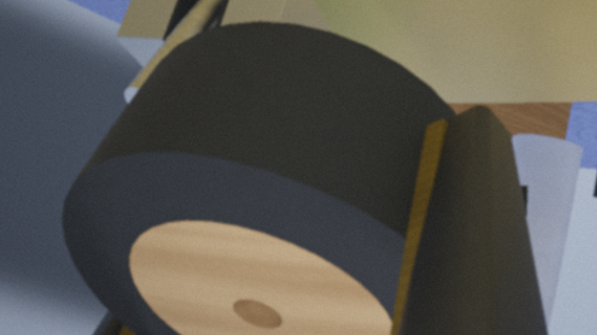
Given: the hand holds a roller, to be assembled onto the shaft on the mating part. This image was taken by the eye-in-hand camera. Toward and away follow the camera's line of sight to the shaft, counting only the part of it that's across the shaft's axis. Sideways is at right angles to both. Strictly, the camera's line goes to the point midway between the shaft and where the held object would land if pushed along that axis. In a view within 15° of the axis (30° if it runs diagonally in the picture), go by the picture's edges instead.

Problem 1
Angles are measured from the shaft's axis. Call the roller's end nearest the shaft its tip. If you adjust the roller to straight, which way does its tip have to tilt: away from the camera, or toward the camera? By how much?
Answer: Toward the camera, 4 degrees

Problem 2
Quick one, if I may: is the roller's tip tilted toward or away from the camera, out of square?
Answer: Away

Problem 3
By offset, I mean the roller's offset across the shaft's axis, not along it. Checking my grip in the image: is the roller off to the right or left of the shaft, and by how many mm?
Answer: Right, 23.9 mm

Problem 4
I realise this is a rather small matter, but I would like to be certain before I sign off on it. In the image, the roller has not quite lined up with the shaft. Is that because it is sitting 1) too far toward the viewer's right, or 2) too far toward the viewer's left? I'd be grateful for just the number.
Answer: 1
